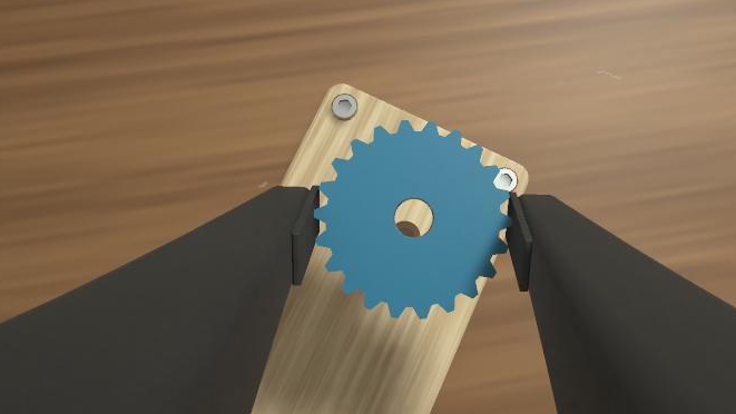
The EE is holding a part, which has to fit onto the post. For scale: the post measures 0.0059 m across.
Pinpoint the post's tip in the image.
(404, 236)
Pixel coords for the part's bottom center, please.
(413, 218)
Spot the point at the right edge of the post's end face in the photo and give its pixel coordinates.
(414, 236)
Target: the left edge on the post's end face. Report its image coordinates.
(395, 236)
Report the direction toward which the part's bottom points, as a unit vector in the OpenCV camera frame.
[-0.05, 0.13, 0.99]
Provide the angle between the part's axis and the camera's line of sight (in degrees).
0.5°
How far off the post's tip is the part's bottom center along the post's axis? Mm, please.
Can't tell exactly from nearly end-on: roughly 4 to 18 mm. A look from the side would settle it.
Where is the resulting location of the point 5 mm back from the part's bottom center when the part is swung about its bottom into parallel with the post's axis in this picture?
(414, 216)
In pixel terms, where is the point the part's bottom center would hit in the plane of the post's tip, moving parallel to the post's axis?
(411, 221)
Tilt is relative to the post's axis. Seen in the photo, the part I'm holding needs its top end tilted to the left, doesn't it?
No
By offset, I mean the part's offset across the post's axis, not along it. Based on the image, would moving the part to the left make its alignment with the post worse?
No
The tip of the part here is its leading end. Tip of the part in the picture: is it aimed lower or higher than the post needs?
higher
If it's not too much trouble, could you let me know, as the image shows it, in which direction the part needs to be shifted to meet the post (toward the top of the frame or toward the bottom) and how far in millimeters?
Toward the bottom of the frame, 2.7 mm
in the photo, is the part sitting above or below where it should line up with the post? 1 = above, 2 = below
1
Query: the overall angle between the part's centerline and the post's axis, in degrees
3.7°
